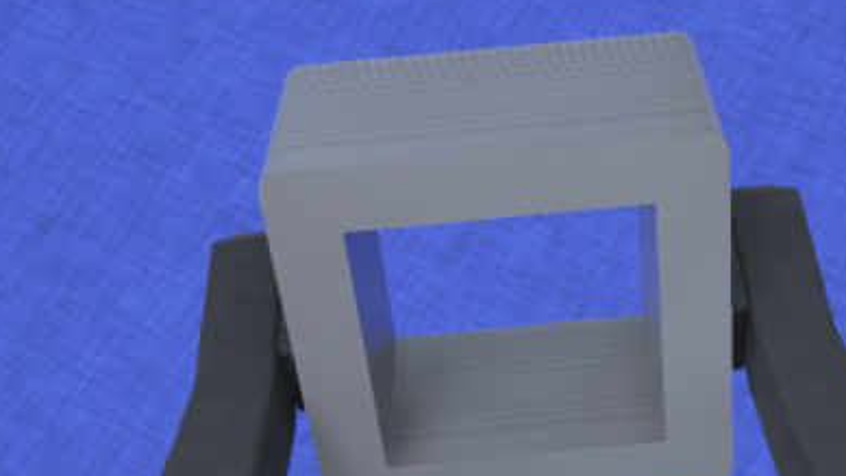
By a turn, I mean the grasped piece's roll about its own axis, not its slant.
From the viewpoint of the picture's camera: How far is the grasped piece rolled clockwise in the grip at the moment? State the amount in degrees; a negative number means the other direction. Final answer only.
0.0

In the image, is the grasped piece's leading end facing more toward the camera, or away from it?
away
